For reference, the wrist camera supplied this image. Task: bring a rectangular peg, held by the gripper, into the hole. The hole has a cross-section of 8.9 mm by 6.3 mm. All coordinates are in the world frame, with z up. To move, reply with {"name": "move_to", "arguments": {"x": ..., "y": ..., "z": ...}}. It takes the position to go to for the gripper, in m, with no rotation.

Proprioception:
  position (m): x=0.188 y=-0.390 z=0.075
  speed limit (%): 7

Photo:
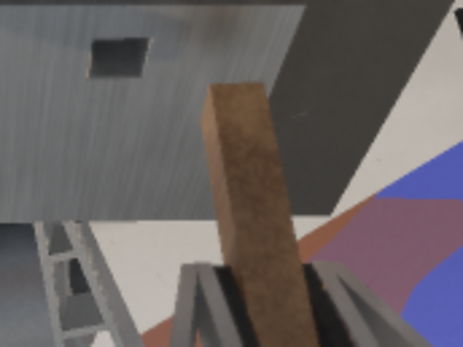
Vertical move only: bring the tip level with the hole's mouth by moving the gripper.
{"name": "move_to", "arguments": {"x": 0.188, "y": -0.390, "z": 0.070}}
